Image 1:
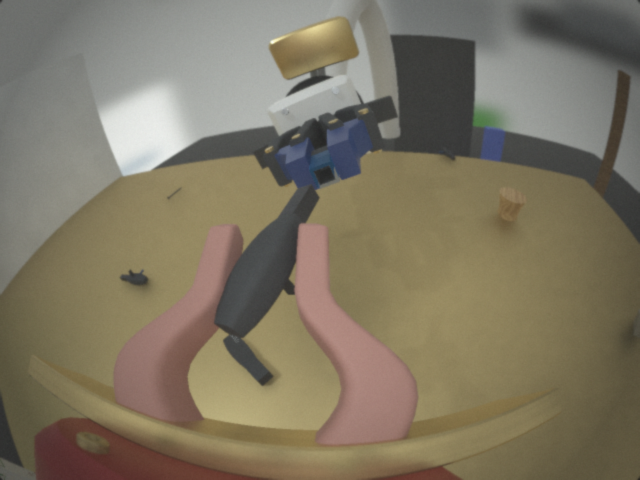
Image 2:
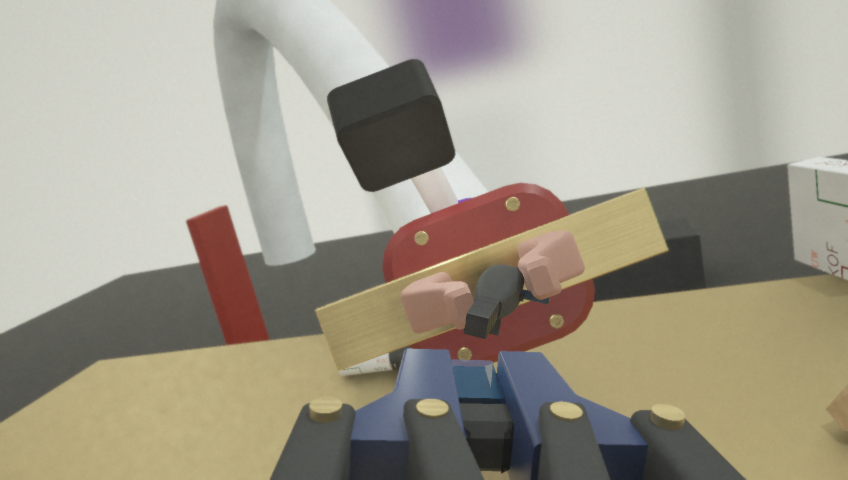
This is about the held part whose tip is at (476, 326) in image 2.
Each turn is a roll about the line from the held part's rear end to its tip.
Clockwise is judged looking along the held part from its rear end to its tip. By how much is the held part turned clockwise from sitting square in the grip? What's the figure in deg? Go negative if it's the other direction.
-30

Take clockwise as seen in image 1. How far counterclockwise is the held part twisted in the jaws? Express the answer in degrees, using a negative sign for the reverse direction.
+30

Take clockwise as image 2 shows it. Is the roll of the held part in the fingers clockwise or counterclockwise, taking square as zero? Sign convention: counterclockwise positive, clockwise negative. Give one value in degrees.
-30

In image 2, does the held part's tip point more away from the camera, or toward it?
toward
